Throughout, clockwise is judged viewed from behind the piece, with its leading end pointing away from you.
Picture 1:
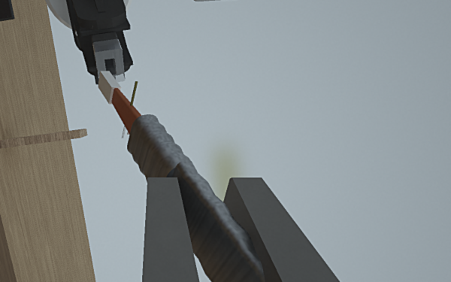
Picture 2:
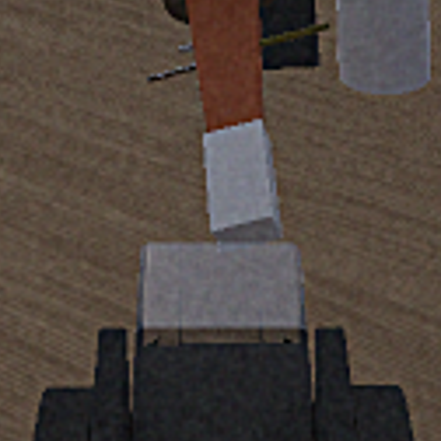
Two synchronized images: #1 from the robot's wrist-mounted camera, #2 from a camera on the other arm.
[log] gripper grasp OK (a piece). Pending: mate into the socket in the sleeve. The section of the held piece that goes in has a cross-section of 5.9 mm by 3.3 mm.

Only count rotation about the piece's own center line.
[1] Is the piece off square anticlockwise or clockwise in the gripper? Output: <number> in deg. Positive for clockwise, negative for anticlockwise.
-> 13
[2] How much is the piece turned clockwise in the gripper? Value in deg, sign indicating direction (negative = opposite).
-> 13
